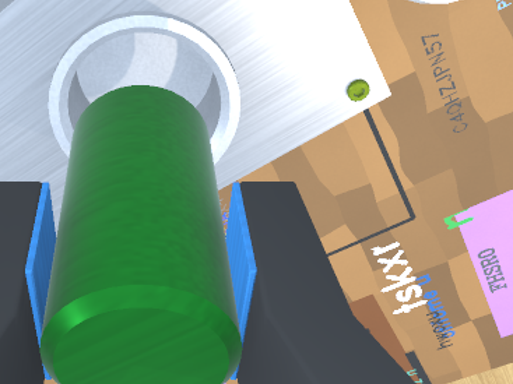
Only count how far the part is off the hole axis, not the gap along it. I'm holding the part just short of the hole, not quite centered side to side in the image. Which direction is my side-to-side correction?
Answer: Rightward.

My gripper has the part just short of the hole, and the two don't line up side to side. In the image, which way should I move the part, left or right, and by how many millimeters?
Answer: Right, 0.6 mm

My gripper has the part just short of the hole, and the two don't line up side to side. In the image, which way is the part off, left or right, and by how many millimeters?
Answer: Left, 0.6 mm

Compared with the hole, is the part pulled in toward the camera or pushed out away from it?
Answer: Pushed out

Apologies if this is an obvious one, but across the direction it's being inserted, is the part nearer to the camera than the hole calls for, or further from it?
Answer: further
